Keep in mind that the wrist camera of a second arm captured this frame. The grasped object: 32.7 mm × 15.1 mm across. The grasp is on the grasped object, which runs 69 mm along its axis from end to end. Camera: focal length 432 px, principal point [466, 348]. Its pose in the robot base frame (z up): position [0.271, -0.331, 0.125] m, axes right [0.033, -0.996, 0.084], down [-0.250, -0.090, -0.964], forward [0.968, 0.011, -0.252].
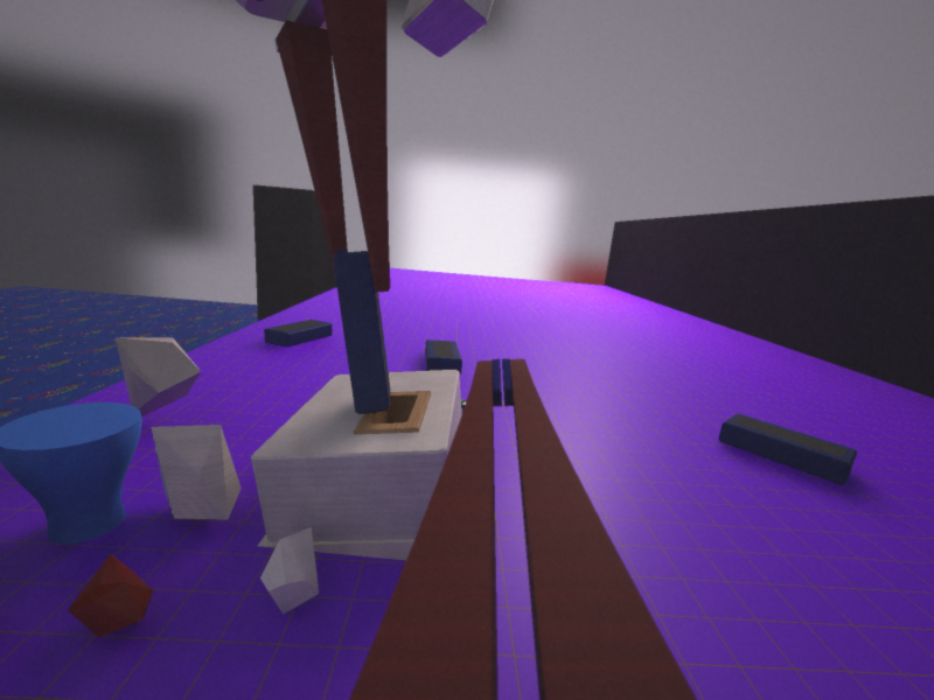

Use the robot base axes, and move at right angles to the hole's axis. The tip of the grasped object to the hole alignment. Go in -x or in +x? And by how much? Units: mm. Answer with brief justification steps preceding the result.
Move right ≈ 9.5 mm, along [0.25, -0.96, 0.14]
Move away from the camera ≈ -9.9 mm, along [0.97, 0.25, -0.03]
x: 9.5 × 0.25 + -9.9 × 0.97 = -7.2 mm
Answer: 7.2 mm -x
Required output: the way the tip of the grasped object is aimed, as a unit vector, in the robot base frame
[-0.03, -0.17, -0.99]
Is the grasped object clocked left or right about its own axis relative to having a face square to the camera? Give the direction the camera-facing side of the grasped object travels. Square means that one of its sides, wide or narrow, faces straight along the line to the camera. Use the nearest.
Left
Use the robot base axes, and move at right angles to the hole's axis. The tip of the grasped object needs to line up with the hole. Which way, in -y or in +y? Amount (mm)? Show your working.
Move right ≈ 9.5 mm, along [0.25, -0.96, 0.14]
Move away from the camera ≈ -9.9 mm, along [0.97, 0.25, -0.03]
y: 9.5 × -0.96 + -9.9 × 0.25 = -11.6 mm
Answer: 11.6 mm -y
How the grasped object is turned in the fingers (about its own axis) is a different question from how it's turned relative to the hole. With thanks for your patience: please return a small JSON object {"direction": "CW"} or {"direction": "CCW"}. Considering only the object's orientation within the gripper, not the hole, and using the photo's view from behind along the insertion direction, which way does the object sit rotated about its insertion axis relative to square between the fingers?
{"direction": "CW"}
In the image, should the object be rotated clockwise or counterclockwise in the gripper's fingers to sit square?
counterclockwise
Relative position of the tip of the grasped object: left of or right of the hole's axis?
Left
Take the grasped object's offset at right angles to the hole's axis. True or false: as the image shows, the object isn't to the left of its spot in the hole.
False
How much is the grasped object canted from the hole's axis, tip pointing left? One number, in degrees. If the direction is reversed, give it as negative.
-1
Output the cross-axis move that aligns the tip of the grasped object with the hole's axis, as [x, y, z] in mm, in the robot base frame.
[-7.2, -11.6, 1.6]
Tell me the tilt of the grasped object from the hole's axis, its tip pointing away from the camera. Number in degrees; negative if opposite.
-2
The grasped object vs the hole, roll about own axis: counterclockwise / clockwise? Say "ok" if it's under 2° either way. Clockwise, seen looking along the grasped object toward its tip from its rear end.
Counterclockwise
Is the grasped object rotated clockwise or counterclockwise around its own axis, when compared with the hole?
Counterclockwise
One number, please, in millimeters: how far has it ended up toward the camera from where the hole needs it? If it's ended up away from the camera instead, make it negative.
-9.9 mm
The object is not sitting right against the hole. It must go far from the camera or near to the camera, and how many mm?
Near to the camera, by 9.9 mm.
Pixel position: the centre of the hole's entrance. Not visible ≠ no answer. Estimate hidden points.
[396, 408]
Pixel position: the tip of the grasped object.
[374, 401]
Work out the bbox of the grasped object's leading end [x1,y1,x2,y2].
[358, 390, 388, 414]
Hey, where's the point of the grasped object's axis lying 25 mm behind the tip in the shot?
[367, 350]
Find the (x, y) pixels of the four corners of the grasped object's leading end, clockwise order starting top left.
[363, 393], [388, 390], [387, 410], [358, 414]
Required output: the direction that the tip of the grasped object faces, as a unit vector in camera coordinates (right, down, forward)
[0.08, 0.97, 0.22]
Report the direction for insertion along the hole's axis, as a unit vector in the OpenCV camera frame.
[0.06, 0.97, 0.25]
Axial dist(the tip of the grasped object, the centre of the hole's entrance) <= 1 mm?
Yes
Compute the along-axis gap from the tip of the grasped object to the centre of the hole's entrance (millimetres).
0.7
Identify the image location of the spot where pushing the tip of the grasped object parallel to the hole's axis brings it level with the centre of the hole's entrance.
[374, 403]
